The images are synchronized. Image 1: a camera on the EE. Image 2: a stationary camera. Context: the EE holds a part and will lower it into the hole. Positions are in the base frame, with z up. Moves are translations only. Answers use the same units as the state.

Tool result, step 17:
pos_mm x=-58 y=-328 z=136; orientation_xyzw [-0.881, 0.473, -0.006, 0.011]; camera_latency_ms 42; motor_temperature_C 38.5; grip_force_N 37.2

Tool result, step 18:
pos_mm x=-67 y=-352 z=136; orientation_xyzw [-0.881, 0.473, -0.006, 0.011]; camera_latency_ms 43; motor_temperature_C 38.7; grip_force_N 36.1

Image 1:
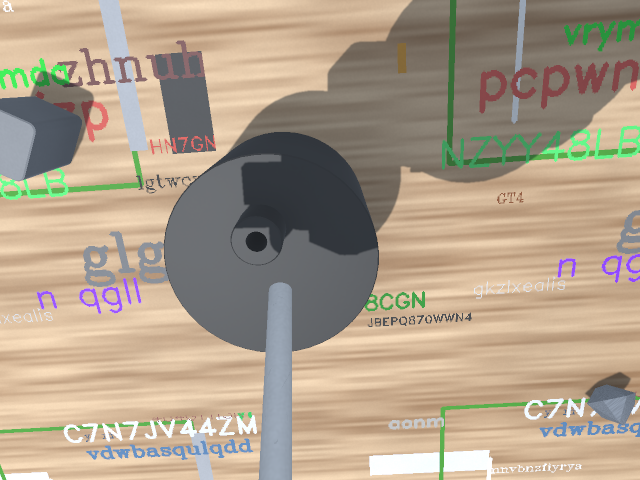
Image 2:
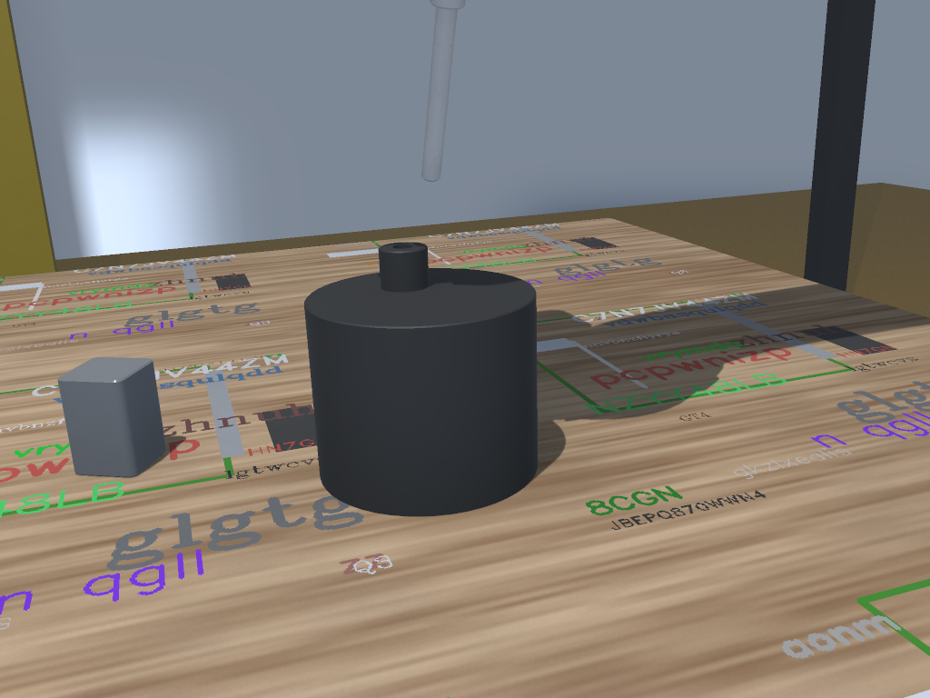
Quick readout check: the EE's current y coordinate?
-352

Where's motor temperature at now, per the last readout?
38.7 C

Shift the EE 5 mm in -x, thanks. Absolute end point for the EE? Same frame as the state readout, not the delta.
x=-72 y=-352 z=136

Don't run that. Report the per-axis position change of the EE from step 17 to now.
x=-9 y=-24 z=0
